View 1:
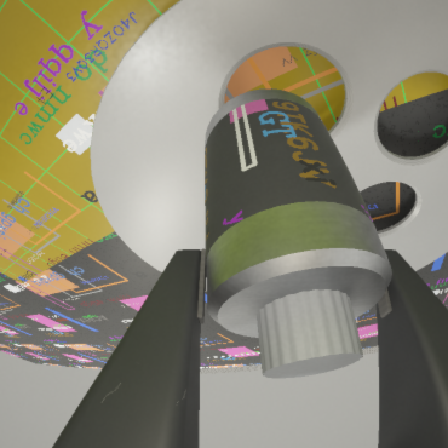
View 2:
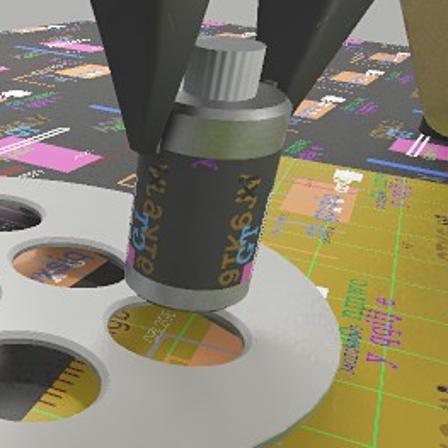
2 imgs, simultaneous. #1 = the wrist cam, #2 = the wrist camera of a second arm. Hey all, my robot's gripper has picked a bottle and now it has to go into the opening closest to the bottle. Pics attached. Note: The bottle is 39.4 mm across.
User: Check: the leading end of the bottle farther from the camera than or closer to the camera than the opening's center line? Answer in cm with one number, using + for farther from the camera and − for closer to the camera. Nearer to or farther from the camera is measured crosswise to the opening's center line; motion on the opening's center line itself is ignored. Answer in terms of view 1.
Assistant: +0.52
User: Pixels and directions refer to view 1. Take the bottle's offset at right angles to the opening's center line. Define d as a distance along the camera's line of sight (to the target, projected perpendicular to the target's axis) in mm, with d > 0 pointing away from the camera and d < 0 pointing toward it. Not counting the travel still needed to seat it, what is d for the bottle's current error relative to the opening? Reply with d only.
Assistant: 5.2
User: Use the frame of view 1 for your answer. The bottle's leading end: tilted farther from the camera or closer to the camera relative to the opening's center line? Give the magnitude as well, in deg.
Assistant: Farther, 0.9 deg
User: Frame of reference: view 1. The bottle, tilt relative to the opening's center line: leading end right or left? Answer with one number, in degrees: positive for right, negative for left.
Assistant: -4.2
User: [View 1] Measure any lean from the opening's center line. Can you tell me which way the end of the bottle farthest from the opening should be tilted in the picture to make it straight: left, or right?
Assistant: Left
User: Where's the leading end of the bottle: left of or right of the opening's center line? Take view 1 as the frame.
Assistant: Left
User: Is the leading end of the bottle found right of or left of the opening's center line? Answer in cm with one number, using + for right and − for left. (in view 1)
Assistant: -1.02
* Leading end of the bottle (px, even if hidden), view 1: (264, 139)
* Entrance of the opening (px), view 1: (287, 106)
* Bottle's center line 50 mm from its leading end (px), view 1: (295, 270)
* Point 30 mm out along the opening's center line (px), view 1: (303, 161)
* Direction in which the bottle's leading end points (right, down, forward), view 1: [-0.05, -0.81, 0.58]
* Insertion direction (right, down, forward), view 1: [0.01, -0.83, 0.55]
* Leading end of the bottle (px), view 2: (184, 284)
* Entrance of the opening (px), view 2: (176, 327)
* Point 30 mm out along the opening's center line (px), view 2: (194, 237)
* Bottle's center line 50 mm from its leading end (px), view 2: (212, 127)
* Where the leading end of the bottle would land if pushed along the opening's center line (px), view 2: (179, 311)
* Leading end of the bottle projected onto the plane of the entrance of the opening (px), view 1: (262, 123)
